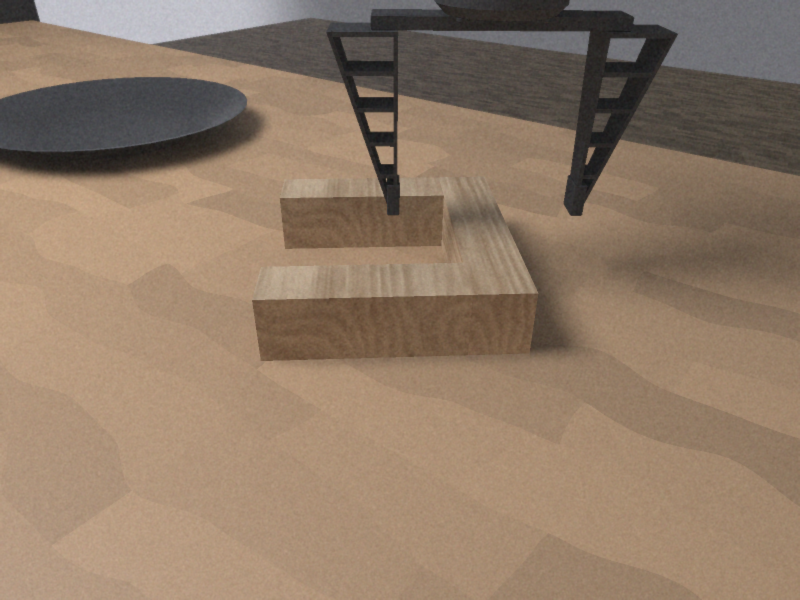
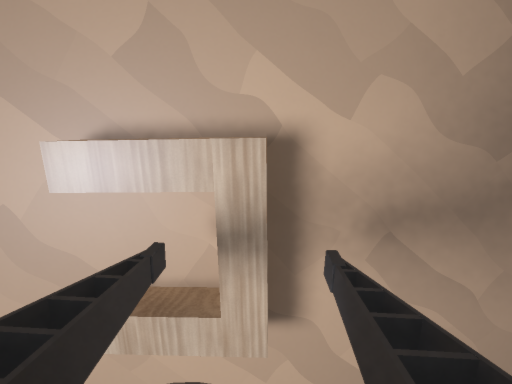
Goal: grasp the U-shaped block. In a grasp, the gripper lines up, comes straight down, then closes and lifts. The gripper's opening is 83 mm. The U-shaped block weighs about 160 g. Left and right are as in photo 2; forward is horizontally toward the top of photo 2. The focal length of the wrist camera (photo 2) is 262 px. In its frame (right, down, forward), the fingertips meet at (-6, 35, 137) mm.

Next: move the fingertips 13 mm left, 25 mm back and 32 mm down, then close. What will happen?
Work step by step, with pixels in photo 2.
Open fingertips: (167, 266) and (292, 272)
Their height above the table: 5 mm
Way in: clear.
The fingers overlap it by 26 mm from their tips.
Width at the pads: 26 mm
Once gripped, the pads press on it head-on.
Weight: about 160 g
Center of mass: (190, 246), 39 mm horizontally from the middle of where it's gripped
The pads can hold that.
Answer: It's held firmly, and lifts cleanly.

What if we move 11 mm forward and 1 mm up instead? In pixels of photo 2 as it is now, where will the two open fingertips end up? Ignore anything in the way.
(163, 235) and (325, 242)
